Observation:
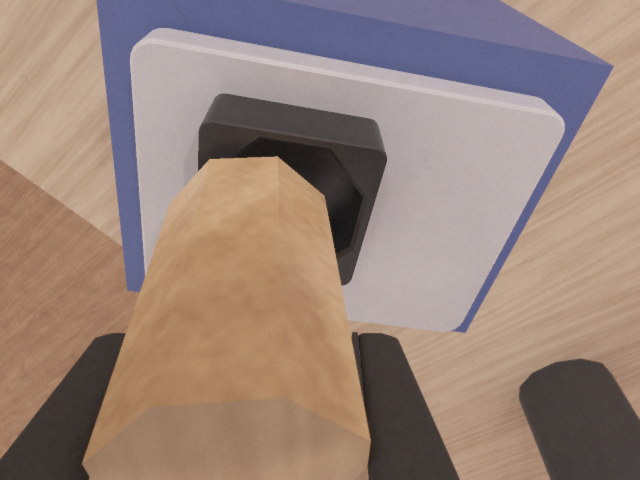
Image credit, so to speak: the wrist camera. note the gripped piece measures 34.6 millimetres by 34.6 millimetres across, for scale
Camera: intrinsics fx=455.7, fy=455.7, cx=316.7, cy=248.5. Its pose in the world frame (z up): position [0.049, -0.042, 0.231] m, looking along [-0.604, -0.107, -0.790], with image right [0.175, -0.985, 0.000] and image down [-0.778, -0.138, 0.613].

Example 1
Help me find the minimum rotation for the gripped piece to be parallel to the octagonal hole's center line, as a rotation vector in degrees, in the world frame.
[-5, -2, 0]
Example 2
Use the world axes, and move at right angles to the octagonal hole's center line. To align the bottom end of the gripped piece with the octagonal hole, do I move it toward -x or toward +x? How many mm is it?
1.8 mm +x
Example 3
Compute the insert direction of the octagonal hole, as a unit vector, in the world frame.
[0.00, 0.00, -1.00]
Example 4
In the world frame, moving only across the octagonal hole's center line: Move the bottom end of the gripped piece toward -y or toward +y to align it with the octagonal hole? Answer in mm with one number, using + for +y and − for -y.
-7.4
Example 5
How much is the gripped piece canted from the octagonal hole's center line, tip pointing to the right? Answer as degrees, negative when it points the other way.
-4
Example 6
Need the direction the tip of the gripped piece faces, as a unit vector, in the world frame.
[-0.03, 0.08, -1.00]
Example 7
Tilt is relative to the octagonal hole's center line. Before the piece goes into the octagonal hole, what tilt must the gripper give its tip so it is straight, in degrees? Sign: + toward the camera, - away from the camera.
+2°
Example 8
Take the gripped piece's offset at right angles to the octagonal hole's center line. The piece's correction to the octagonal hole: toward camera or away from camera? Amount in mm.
Toward camera, 1.9 mm.
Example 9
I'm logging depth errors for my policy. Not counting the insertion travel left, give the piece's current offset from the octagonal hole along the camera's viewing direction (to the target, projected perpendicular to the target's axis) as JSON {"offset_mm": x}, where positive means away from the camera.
{"offset_mm": 1.9}
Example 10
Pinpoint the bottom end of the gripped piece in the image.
(250, 225)
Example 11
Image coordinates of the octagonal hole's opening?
(284, 214)
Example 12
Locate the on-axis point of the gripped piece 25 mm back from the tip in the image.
(246, 298)
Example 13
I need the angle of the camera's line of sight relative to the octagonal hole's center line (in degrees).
34
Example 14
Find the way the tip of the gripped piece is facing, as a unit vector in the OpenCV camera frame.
[-0.08, -0.60, 0.80]
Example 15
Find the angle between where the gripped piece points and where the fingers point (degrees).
5
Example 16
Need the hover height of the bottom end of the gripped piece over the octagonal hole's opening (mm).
3.9
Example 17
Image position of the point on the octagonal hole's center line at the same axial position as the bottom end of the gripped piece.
(283, 224)
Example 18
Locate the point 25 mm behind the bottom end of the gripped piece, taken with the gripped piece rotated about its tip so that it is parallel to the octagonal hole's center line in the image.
(236, 300)
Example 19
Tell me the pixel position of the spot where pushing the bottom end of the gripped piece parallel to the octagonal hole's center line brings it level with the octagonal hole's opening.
(252, 216)
